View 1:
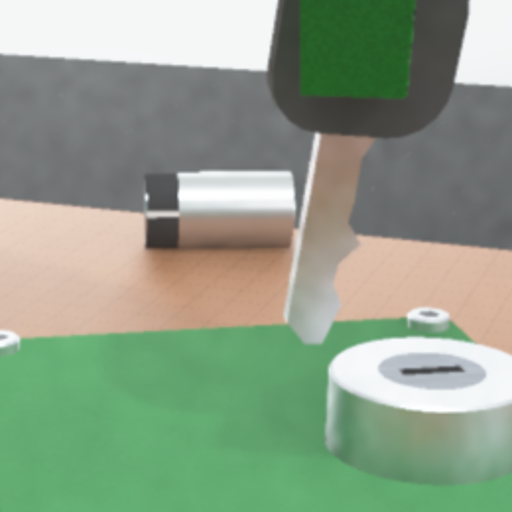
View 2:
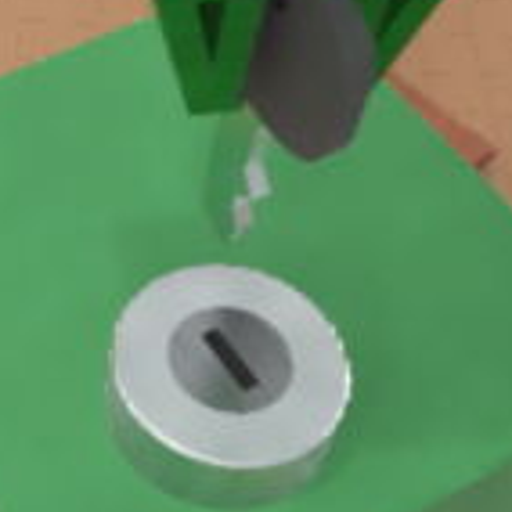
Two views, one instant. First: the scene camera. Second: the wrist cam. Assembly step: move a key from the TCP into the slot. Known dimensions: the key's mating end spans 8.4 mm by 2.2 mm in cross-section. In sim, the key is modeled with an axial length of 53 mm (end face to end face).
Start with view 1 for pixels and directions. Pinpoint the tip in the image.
(311,340)
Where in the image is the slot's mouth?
(431,370)
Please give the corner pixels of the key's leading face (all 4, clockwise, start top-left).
(300,336), (318,337), (321,344), (304,343)
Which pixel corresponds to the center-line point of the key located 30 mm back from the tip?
(350,129)
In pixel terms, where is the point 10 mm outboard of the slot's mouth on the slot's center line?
(437,299)
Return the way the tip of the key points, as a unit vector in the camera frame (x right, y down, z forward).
[-0.10, 0.88, 0.46]
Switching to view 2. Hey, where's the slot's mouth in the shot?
(229,359)
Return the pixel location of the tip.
(225,231)
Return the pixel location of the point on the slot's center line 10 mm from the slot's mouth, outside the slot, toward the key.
(243,311)
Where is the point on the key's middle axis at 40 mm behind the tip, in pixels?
(274,39)
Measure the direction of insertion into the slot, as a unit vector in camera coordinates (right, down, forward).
[0.02, 0.66, 0.75]
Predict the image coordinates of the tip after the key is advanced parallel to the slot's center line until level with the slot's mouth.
(222,241)
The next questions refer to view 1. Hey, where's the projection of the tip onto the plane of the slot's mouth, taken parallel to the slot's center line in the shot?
(310,353)
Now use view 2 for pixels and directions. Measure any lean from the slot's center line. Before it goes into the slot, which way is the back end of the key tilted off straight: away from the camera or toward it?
The back end is tilted 8° toward the camera.
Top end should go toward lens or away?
away
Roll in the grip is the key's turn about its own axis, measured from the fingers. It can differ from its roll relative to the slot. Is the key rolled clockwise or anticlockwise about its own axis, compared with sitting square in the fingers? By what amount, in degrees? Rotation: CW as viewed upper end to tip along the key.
anticlockwise, 19°
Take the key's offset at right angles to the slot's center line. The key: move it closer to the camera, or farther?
Closer
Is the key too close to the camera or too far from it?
Too far
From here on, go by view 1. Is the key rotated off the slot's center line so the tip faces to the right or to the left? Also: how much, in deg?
left, 7°
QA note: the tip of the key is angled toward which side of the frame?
Left
